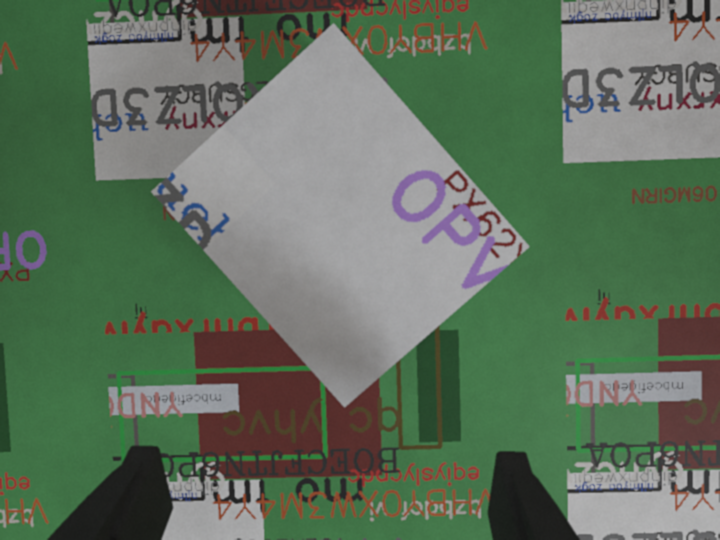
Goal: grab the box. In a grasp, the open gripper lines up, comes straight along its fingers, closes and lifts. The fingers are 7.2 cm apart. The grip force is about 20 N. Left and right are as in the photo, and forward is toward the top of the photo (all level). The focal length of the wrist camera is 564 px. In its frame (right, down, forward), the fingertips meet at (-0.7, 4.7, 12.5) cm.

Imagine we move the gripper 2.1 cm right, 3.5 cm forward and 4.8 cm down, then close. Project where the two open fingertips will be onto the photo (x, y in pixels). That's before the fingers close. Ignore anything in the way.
(292, 299) and (531, 301)

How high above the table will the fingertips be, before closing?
2.9 cm

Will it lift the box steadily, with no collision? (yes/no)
no
